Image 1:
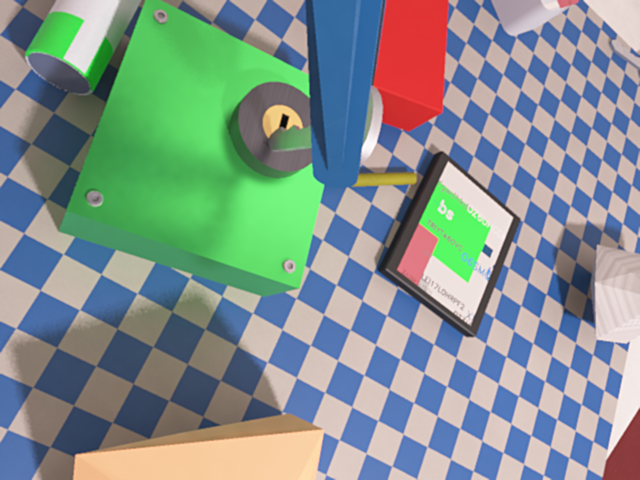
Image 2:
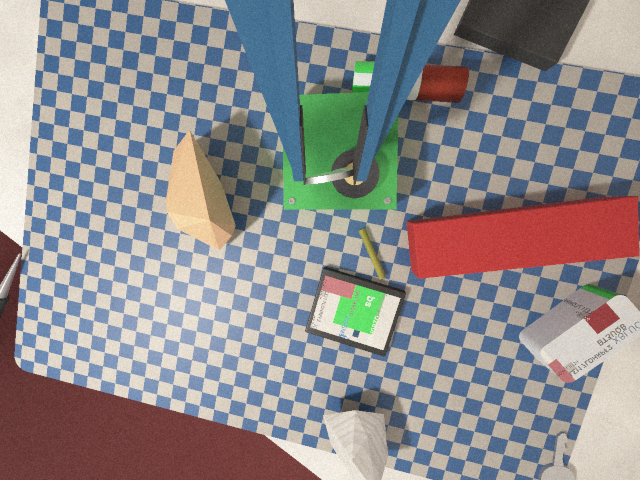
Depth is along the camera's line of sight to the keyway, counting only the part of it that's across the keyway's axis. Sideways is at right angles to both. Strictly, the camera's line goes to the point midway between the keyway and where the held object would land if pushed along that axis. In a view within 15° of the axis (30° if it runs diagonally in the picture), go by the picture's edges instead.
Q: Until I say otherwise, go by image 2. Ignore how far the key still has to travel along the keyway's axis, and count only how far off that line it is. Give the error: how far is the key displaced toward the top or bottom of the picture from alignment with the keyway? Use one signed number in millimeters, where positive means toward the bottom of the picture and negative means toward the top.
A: -3 mm
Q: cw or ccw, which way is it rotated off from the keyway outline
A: ccw
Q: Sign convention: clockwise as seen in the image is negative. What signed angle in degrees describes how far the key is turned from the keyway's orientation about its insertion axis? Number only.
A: 9
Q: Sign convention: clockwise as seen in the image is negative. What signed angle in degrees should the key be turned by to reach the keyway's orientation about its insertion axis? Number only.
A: -9
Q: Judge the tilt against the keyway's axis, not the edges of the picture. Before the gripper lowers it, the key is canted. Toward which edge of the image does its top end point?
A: Left
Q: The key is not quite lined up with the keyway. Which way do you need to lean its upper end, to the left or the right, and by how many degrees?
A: To the right, 10°
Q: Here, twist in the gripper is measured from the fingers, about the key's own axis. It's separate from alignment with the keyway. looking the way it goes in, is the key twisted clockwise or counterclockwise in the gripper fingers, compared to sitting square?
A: counterclockwise
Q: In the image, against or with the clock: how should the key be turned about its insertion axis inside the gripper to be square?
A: with the clock
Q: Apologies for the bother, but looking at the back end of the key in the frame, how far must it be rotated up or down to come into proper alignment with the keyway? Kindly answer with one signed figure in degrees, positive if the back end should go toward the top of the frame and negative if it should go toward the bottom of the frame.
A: +10°
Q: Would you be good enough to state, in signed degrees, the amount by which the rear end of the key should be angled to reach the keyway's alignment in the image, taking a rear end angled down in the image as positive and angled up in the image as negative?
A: -10°
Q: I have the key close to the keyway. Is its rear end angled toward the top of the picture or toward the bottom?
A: Bottom
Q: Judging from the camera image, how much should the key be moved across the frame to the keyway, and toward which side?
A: 6 mm toward the right
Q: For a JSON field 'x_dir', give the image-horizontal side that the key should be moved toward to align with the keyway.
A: right
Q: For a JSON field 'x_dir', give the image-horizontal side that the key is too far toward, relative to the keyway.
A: left
